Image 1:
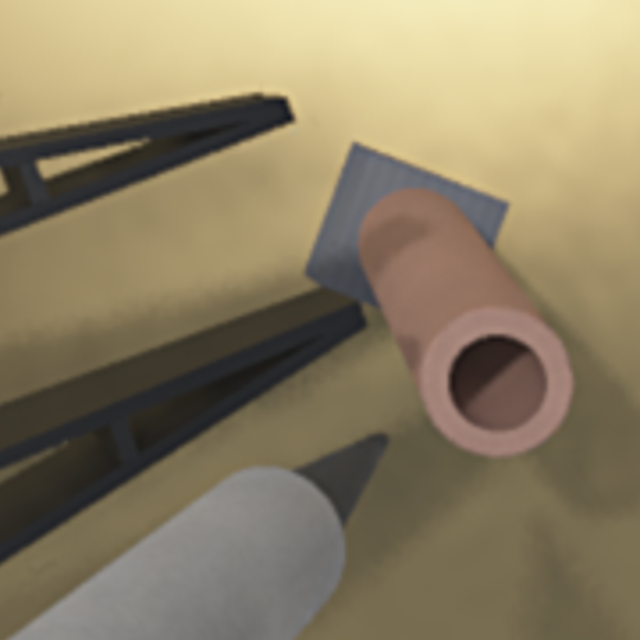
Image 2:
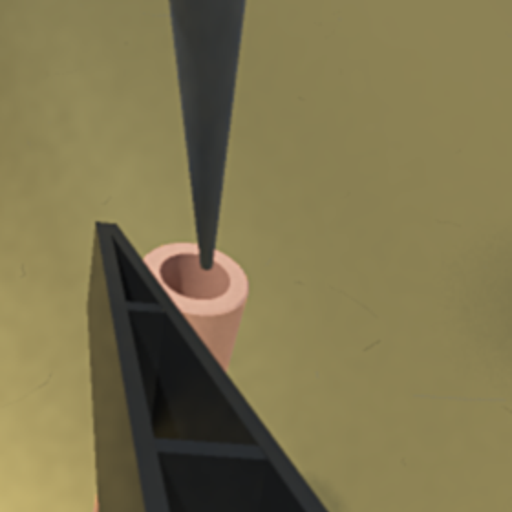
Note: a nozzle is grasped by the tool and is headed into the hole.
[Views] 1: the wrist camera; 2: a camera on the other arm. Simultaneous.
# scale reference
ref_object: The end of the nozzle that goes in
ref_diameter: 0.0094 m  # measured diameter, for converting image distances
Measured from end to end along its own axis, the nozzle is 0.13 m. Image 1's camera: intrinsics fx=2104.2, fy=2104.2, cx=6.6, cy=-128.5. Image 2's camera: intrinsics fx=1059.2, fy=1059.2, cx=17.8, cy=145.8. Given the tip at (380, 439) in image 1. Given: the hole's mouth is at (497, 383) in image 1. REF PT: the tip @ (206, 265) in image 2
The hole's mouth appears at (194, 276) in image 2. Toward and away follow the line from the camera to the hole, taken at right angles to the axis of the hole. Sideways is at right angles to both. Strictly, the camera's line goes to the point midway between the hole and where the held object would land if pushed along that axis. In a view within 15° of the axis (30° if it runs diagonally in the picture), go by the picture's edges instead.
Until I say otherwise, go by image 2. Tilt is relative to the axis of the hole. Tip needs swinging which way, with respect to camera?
Toward the camera.
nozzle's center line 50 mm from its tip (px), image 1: (284, 530)
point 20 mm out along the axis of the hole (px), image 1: (526, 432)
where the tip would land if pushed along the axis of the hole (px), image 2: (188, 339)
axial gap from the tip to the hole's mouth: 15 mm
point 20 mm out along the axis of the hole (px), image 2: (218, 175)

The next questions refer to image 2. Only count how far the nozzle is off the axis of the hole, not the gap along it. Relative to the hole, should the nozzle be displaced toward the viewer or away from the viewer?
Away from the viewer

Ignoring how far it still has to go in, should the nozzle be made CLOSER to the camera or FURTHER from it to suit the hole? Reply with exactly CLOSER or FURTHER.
FURTHER
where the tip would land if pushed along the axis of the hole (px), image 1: (368, 403)

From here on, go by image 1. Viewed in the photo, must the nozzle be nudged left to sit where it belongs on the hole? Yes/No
No

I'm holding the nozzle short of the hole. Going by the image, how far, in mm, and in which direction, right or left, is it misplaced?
15 mm, left

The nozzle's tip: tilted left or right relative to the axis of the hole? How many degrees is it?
right, 11°
